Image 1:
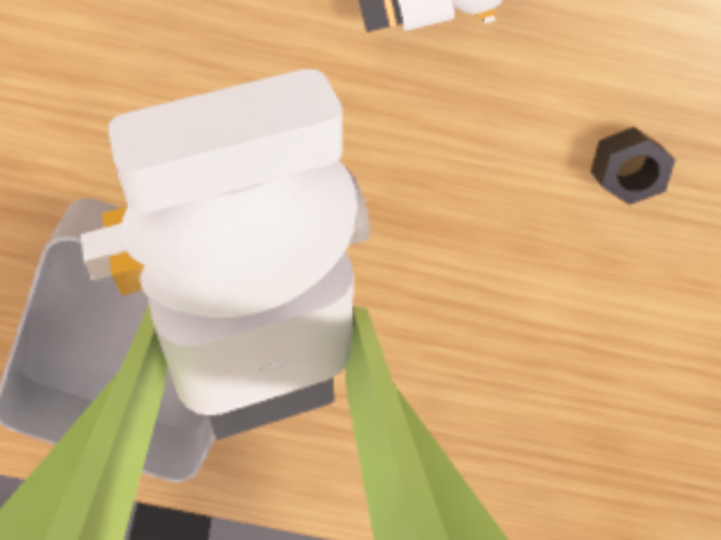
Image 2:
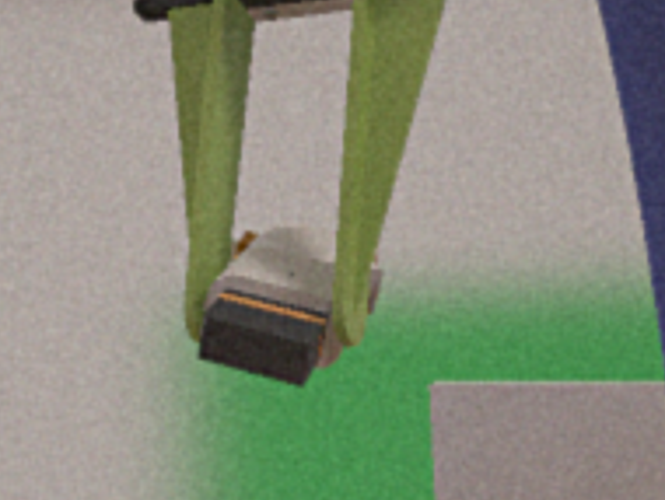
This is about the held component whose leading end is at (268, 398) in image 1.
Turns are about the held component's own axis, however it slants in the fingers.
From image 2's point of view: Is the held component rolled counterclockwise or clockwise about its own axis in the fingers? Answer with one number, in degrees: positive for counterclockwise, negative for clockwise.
-18

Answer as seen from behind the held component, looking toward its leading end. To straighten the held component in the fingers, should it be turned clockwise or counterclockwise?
clockwise

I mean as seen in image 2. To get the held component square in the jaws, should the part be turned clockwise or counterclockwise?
counterclockwise
